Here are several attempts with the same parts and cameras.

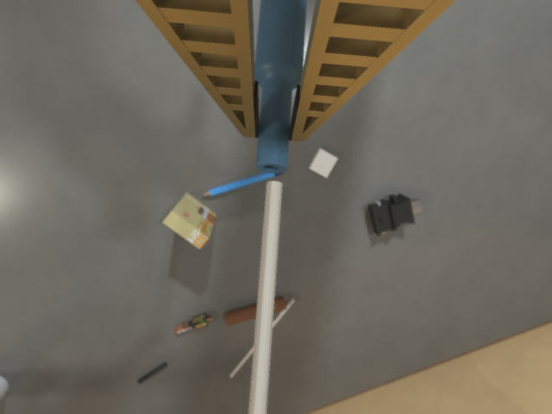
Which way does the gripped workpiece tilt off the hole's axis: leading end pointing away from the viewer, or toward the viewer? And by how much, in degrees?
0°
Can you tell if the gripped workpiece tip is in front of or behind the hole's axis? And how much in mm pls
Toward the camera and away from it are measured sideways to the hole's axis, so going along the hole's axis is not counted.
in front, 3 mm
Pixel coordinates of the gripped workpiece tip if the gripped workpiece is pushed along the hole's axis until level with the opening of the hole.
(275,166)

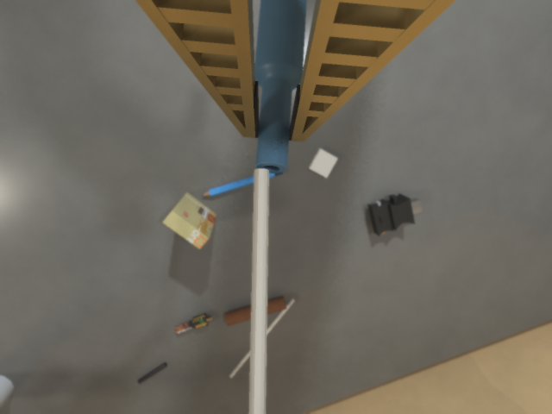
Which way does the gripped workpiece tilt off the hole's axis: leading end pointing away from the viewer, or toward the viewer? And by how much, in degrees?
toward, 2°
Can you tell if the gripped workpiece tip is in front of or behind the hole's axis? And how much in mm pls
behind, 1 mm
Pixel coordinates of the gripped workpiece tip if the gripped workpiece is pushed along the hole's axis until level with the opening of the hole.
(261,168)

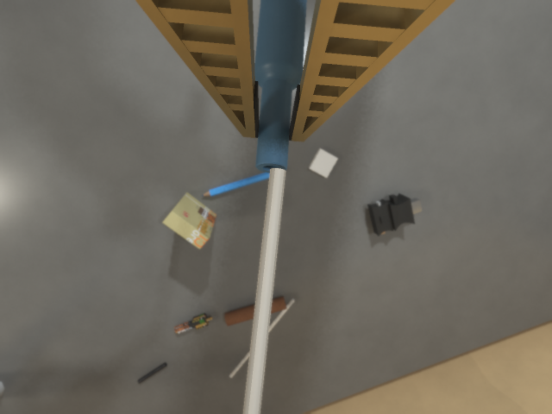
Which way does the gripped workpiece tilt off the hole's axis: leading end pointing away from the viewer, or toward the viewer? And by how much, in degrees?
toward, 4°
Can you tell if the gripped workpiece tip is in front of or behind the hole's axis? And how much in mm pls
in front, 5 mm
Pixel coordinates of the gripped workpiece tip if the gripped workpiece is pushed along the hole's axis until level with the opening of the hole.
(278,164)

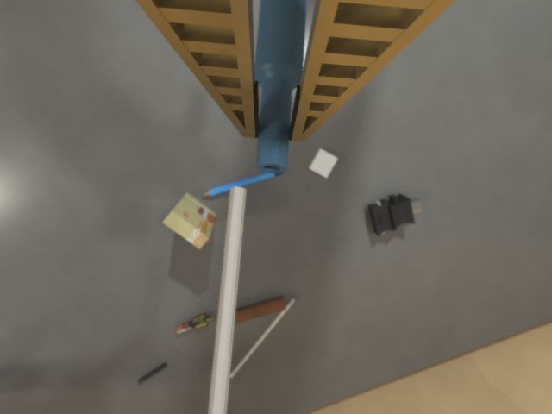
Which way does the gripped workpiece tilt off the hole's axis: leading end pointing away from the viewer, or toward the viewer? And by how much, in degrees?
0°
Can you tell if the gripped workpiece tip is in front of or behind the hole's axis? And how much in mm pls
in front, 3 mm
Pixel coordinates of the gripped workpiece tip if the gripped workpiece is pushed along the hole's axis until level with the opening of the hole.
(240,162)

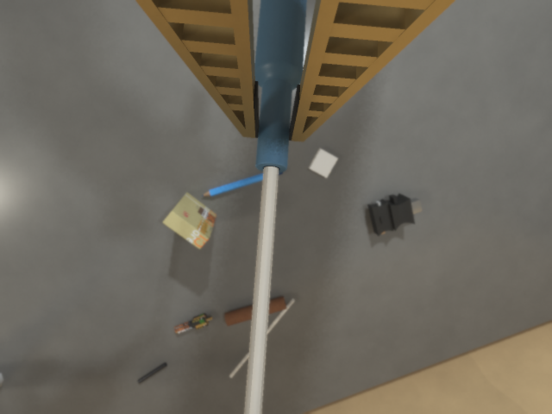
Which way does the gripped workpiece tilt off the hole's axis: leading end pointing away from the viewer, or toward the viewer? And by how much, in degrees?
0°
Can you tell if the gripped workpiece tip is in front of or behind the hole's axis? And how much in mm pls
0 mm
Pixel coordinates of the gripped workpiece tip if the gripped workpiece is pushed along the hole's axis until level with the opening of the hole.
(271,168)

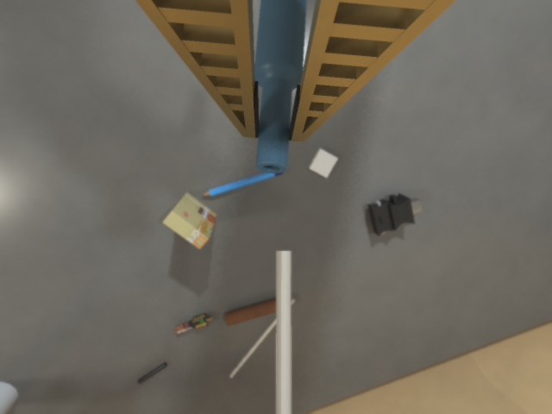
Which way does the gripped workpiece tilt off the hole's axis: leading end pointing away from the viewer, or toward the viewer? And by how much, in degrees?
toward, 3°
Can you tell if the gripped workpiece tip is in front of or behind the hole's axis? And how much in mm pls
behind, 8 mm
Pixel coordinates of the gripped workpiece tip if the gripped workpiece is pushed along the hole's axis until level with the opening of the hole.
(288,176)

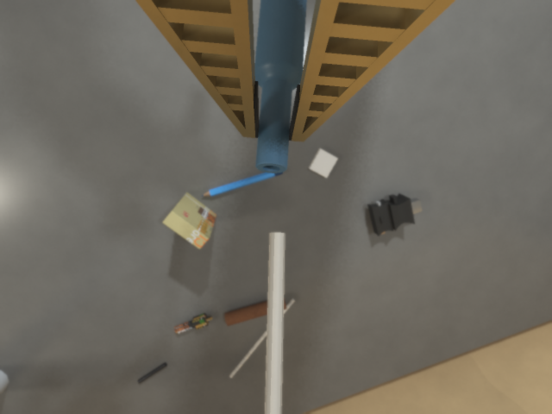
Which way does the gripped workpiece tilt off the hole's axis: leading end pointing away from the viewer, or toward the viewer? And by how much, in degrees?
toward, 2°
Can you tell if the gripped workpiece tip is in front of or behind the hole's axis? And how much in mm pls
0 mm
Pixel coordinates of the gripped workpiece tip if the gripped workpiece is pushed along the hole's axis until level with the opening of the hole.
(281,169)
